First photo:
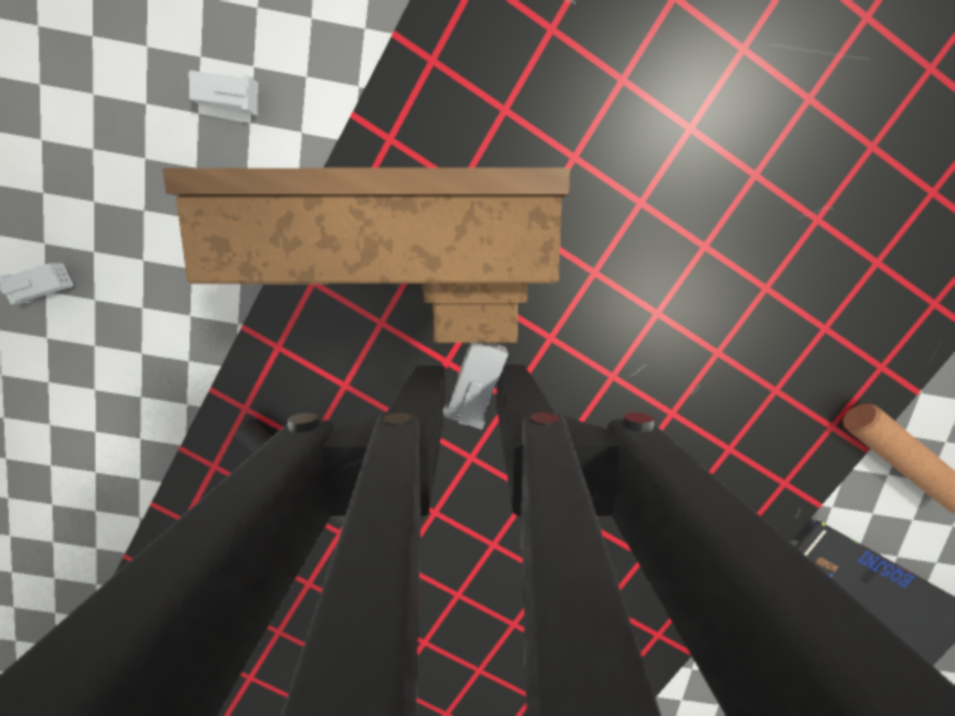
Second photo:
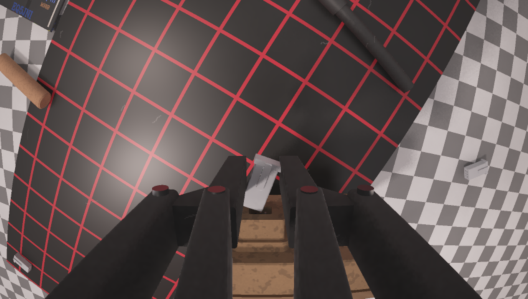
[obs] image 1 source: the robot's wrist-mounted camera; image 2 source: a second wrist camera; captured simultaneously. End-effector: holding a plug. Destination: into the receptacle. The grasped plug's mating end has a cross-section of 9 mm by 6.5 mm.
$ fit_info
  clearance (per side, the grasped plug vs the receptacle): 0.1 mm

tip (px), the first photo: (490, 344)
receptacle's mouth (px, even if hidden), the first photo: (475, 336)
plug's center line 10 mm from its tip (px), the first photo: (475, 381)
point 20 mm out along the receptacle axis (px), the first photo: (475, 415)
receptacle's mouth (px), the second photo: (260, 210)
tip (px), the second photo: (251, 205)
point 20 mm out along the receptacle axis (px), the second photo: (260, 162)
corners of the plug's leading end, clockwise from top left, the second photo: (241, 198), (261, 205), (261, 212), (240, 205)
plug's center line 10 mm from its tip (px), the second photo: (259, 183)
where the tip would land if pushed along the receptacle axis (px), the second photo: (251, 209)
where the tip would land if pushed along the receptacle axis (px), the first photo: (490, 335)
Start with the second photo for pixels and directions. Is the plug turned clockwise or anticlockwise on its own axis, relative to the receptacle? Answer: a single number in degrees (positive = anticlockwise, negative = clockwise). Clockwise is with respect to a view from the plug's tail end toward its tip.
0
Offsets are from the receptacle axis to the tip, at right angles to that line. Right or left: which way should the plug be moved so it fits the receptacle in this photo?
right
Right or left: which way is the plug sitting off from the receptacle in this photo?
left
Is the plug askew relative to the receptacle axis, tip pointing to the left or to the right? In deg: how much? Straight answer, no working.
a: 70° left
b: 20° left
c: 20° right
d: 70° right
b
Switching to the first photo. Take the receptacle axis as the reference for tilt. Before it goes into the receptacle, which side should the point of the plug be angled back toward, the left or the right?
It should be angled back toward the left.
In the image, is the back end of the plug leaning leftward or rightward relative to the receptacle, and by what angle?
Leftward, 20°
